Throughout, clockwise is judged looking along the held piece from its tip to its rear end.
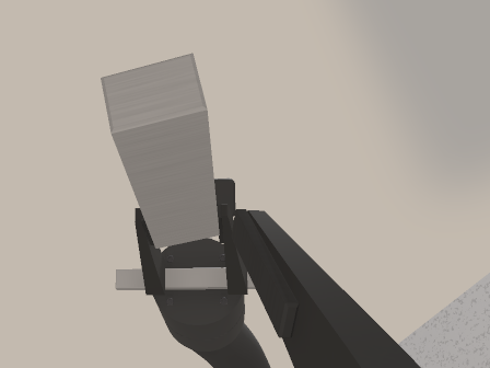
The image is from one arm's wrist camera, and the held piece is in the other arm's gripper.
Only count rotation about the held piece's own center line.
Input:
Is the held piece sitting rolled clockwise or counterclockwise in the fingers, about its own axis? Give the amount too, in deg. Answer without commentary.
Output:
counterclockwise, 11°
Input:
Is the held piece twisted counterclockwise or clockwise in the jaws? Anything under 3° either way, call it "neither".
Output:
counterclockwise
